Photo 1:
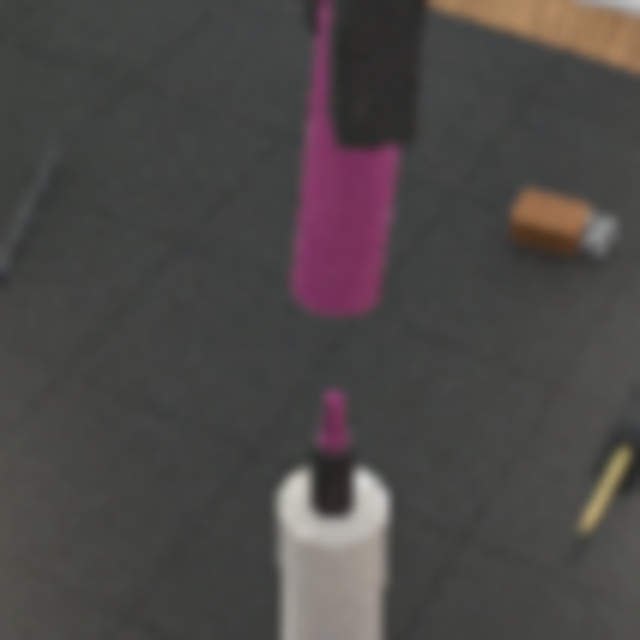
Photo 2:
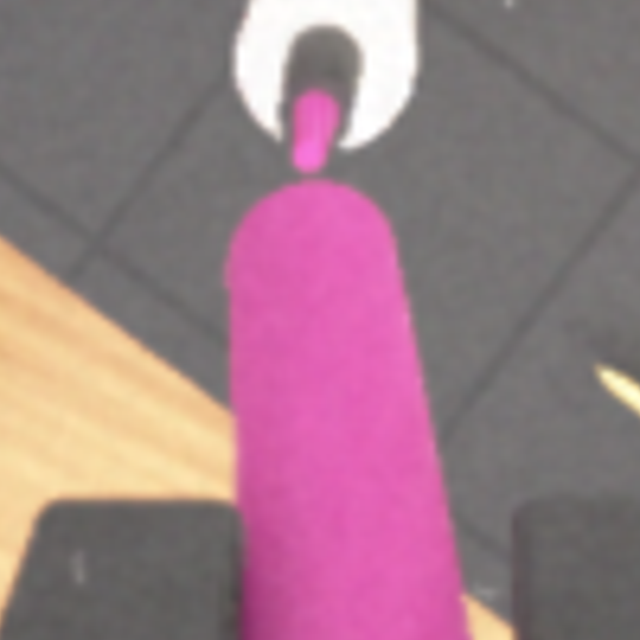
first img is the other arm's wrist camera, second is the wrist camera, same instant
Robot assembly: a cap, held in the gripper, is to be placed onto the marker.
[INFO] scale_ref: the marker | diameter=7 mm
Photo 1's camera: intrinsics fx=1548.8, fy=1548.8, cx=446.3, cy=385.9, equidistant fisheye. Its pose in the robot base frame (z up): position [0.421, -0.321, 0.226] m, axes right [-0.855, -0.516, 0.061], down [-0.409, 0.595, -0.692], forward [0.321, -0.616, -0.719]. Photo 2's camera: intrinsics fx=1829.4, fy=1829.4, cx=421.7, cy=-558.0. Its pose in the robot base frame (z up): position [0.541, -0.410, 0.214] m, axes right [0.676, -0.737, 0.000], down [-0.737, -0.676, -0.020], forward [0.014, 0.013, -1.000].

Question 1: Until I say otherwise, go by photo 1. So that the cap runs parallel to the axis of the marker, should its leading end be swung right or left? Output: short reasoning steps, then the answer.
Leading end at [334, 291]
10 mm back along its center line: [343, 223]
If it were straight, that would be at [335, 230]
The difference has a component of 7.0 px right
At about 8.35 px/mm, that's 7.0 / 8.35 = 0.8 mm
Its back end leans asin(0.8 / 10) = 5° that way, so its leading end points left
Answer: Right
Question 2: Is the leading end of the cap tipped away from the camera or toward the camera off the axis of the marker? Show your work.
If it were straight, the cap would be seen about 47° from end-on
It's seen about 55° from end-on
Its back end leans 55 - 47 = 8° away from the camera, so its leading end points toward the camera
Answer: Toward
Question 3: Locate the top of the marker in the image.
[334, 397]
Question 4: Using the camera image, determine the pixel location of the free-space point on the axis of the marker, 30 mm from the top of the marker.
[336, 221]
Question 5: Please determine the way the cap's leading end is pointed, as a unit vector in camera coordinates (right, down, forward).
[-0.14, 0.78, 0.61]
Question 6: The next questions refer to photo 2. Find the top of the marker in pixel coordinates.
[308, 156]
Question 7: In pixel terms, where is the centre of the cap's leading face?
[311, 260]
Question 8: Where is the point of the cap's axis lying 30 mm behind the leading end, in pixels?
[349, 593]
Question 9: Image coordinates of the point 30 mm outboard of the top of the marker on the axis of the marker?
[275, 351]
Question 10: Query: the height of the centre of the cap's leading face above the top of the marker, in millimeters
17.6 mm
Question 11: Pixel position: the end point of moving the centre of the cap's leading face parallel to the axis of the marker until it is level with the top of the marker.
[326, 157]
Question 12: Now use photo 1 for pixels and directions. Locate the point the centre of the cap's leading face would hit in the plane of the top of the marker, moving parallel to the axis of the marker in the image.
[333, 389]
